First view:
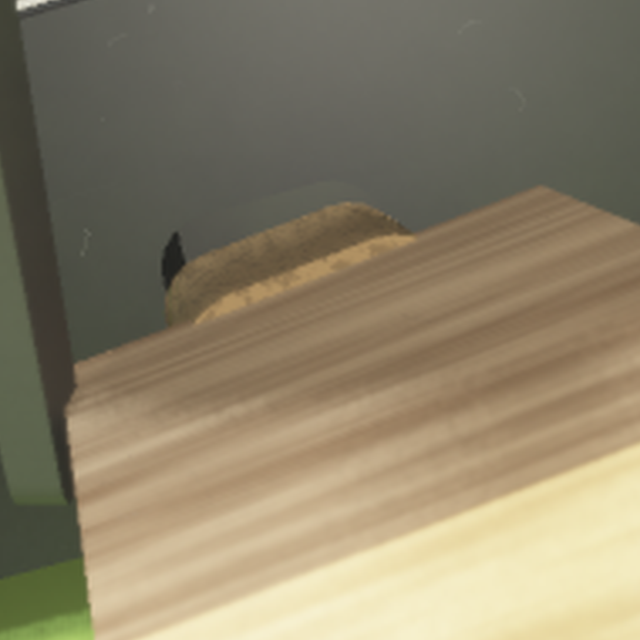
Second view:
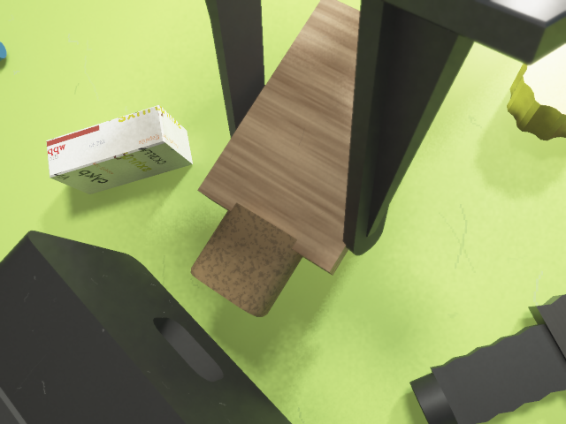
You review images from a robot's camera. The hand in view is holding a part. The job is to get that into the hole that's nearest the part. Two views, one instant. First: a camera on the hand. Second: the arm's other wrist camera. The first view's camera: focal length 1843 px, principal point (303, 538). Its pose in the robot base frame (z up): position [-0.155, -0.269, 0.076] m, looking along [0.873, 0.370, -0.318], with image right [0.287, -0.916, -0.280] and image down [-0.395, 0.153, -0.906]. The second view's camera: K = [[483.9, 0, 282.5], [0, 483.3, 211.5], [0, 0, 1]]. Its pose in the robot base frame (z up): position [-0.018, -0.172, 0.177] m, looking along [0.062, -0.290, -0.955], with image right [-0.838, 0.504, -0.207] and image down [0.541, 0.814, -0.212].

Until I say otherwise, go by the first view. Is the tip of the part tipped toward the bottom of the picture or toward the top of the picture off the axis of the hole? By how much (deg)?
down, 2.6°
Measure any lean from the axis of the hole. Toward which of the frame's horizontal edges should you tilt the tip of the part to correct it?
Toward the top edge
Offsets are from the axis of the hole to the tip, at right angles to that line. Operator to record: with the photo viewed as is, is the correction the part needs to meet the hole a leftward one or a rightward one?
Leftward
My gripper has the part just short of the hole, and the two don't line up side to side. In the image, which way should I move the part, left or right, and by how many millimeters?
Left, 2.1 mm
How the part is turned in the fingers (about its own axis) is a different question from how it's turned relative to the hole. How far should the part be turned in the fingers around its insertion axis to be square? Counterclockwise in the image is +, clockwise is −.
-18.9°
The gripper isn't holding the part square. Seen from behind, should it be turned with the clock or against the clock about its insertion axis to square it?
It should be turned with the clock.
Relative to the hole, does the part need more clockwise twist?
Yes.
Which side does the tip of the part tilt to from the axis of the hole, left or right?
left
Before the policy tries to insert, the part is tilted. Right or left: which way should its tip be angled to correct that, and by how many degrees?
Right, 10.3 degrees
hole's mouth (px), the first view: (282, 282)
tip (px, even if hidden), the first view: (296, 316)
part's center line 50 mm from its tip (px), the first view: (391, 433)
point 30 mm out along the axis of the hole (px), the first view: (270, 347)
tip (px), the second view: (227, 294)
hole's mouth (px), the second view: (189, 347)
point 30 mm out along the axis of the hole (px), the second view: (256, 273)
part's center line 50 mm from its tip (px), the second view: (314, 156)
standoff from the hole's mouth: 19.3 mm
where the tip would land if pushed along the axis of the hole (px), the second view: (184, 342)
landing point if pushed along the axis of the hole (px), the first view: (301, 277)
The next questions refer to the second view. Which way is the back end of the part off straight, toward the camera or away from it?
Away from the camera, by 3.2°.
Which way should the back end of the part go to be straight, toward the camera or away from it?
Toward the camera, by 3.2°.
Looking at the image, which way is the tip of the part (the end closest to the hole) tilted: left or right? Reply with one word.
right
